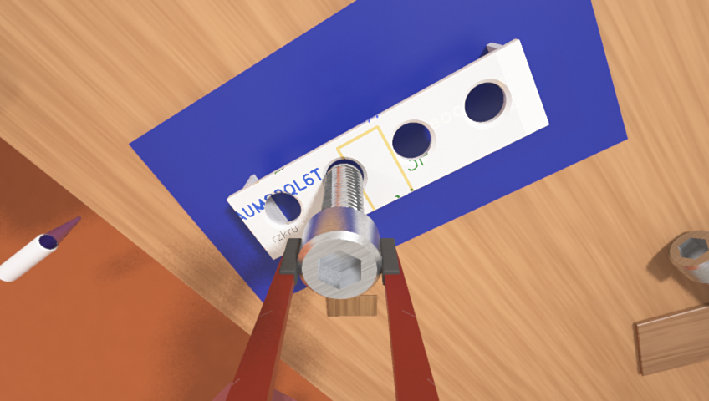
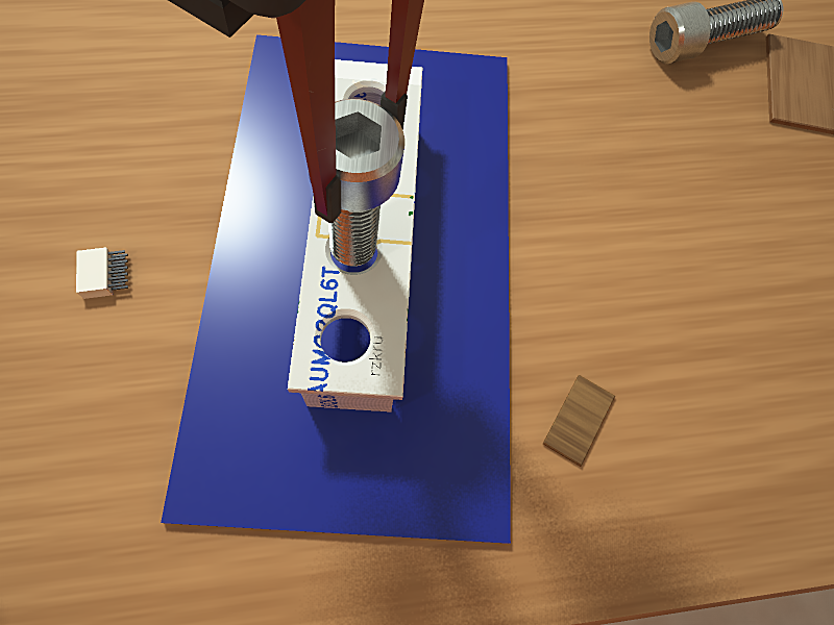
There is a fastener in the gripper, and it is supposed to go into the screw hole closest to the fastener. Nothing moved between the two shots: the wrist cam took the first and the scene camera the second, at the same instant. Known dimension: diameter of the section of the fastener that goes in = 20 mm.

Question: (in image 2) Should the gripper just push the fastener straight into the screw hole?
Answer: Yes. It's lined up and straight, so slide it straight in.
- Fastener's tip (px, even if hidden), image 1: (344, 180)
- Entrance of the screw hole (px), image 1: (344, 178)
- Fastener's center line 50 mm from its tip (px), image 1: (341, 231)
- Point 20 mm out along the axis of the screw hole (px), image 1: (343, 194)
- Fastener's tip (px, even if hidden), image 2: (353, 246)
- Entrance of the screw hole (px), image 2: (353, 249)
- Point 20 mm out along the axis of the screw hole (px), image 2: (352, 225)
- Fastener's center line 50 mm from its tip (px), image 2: (354, 181)
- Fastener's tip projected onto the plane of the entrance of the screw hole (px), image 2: (353, 249)
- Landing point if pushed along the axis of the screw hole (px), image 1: (344, 178)
